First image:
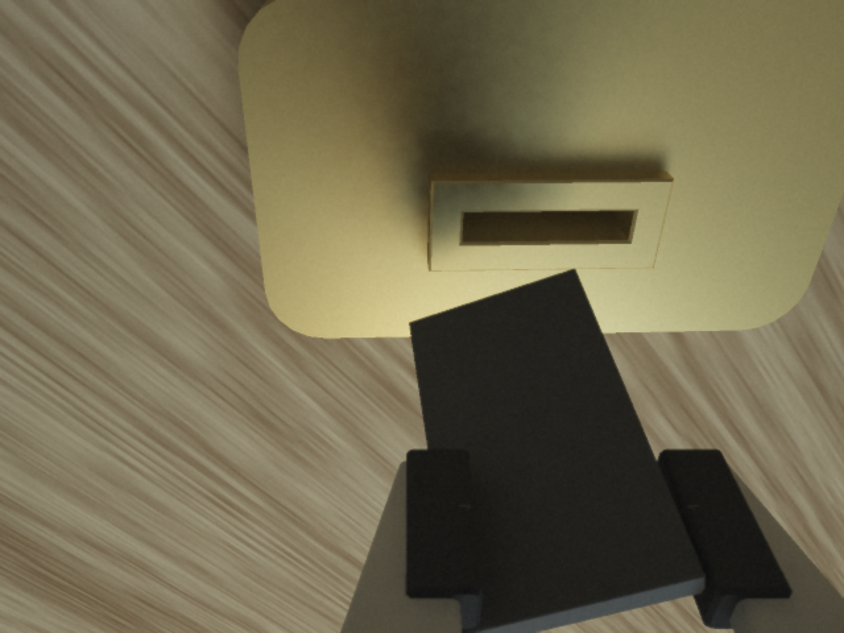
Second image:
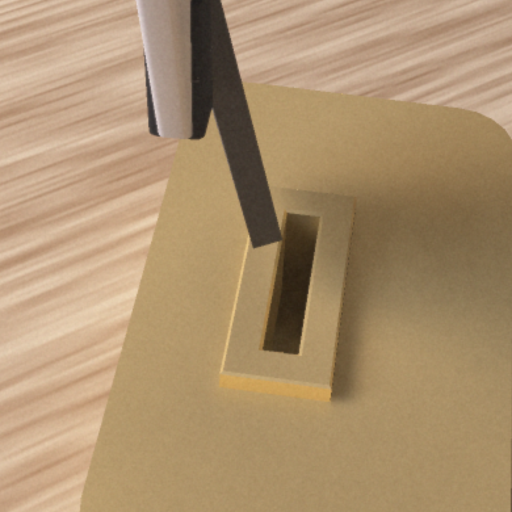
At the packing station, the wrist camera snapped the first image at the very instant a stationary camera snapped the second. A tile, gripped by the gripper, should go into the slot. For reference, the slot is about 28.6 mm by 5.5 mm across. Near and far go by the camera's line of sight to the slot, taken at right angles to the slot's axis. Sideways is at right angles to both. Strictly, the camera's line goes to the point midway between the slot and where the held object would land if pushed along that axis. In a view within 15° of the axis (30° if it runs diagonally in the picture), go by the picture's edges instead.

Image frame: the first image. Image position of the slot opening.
[548, 227]
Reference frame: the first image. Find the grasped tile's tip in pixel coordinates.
[493, 304]
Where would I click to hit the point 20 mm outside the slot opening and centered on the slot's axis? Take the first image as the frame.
[578, 287]
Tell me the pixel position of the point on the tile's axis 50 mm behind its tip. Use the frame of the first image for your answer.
[579, 611]
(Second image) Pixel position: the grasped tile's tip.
[248, 181]
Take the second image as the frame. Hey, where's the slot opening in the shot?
[292, 278]
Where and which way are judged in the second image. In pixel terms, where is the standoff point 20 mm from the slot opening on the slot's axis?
[299, 188]
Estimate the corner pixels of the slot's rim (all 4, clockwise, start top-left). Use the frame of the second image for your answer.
[287, 210], [320, 214], [298, 352], [262, 347]
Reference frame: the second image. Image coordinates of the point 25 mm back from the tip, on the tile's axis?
[216, 62]
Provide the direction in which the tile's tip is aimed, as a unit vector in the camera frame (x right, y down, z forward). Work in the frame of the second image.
[0.16, 0.65, 0.75]
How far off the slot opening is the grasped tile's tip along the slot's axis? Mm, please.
10 mm
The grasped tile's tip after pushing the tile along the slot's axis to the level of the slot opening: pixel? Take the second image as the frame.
[246, 224]
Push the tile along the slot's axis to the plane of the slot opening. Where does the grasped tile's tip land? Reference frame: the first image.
[484, 274]
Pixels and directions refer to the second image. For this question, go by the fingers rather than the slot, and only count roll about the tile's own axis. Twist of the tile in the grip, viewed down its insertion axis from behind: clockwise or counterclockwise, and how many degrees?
Counterclockwise 19°
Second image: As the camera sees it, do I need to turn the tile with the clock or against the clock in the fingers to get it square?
with
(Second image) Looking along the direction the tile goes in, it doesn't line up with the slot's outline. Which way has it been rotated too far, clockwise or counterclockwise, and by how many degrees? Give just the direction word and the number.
counterclockwise 21
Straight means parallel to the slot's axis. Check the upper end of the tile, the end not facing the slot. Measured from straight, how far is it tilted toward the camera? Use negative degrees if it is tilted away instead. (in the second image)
2°
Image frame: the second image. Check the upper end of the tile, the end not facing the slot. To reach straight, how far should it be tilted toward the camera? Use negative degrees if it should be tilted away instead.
-2°
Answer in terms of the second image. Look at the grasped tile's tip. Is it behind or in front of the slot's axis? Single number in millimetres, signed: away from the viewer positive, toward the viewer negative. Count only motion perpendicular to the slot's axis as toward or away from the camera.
11
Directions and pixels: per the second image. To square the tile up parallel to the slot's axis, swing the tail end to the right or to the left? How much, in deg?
Right, 12 deg
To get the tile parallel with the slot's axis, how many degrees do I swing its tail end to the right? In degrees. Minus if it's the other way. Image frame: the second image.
12
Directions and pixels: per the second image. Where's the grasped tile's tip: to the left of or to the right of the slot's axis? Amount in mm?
Left, 8 mm
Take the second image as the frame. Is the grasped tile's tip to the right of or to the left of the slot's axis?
Left
